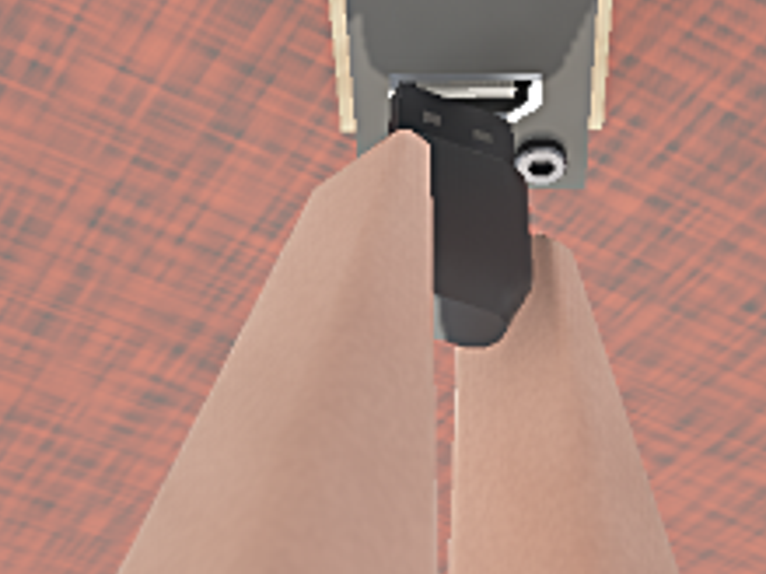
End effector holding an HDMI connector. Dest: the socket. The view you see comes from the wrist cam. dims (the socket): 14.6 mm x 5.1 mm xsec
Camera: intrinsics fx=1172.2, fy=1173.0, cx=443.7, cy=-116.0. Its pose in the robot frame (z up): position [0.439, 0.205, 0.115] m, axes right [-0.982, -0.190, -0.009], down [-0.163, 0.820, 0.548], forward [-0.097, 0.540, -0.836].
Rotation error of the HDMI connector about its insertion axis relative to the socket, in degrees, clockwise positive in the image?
+27
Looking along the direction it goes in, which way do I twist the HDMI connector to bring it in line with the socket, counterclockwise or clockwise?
Twist it 27° counterclockwise.
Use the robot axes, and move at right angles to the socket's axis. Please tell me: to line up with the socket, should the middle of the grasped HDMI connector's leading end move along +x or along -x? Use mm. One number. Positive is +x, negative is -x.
-1.5
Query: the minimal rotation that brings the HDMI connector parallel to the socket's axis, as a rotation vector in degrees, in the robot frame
[0, 0, 0]
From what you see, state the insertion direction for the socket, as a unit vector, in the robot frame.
[0.00, 0.00, -1.00]
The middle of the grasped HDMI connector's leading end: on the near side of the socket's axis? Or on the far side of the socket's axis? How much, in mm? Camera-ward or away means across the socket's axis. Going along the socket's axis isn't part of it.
2.2 mm to the far side
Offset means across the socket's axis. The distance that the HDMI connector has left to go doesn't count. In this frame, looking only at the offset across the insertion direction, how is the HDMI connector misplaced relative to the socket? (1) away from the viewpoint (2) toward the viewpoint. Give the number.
1
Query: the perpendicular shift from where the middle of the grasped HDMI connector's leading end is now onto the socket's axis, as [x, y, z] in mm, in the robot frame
[-1.5, -2.5, 0.0]
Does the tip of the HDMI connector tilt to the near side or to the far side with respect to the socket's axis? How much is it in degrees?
0°
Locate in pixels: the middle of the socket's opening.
(465, 97)
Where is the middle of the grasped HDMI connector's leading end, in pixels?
(448, 112)
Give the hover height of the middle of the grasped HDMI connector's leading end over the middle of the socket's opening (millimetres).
0.2
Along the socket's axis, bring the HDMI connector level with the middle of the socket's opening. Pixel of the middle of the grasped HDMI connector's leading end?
(448, 111)
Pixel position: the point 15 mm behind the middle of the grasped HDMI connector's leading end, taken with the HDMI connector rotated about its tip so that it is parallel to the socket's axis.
(447, 216)
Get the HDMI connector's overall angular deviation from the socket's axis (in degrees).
0
